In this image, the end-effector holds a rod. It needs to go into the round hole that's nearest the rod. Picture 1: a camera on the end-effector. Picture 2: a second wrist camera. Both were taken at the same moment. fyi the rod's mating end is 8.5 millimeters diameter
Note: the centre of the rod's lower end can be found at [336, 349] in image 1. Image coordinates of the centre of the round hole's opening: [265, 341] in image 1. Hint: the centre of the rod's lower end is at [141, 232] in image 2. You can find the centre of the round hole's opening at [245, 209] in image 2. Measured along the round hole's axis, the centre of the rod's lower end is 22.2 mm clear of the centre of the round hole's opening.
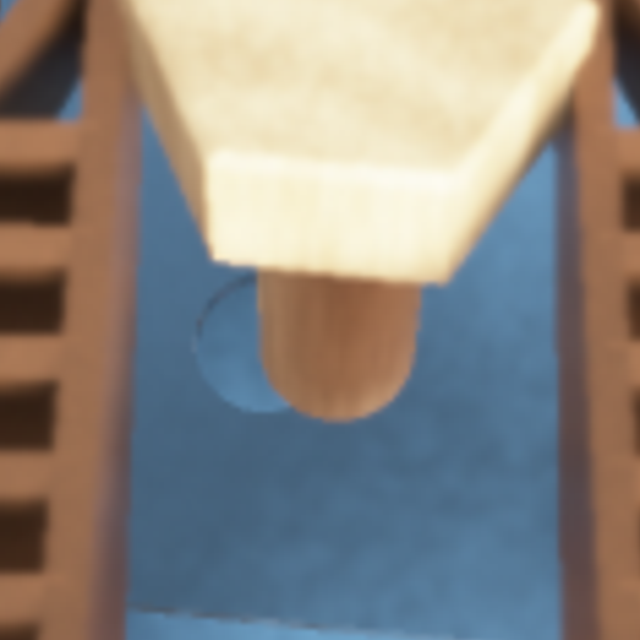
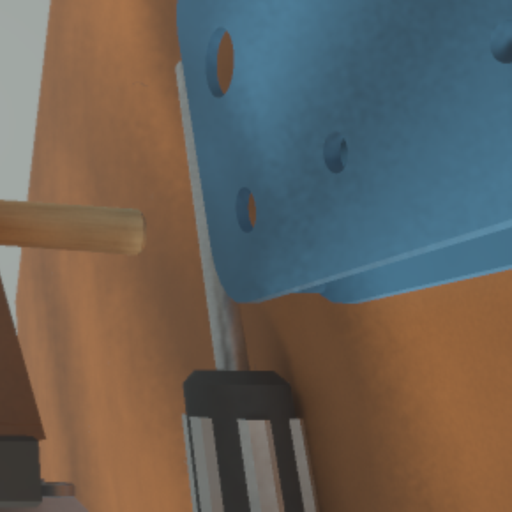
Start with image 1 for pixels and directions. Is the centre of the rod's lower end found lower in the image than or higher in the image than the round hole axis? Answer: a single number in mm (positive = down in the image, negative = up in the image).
6
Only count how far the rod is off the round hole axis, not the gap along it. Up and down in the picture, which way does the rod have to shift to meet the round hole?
Up
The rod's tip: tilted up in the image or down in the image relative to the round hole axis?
Down
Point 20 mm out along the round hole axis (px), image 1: [257, 251]
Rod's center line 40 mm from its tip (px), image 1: [351, 49]
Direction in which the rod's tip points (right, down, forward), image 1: [-0.02, 0.53, 0.85]
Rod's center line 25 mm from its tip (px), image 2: [7, 222]
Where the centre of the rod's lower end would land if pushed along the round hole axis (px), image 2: [262, 232]
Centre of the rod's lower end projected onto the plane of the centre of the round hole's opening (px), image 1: [336, 439]
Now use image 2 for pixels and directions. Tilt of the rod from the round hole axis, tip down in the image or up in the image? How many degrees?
Down, 4 degrees
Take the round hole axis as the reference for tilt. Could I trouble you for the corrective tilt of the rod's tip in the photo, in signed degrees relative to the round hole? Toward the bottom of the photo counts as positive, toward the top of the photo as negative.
-4°
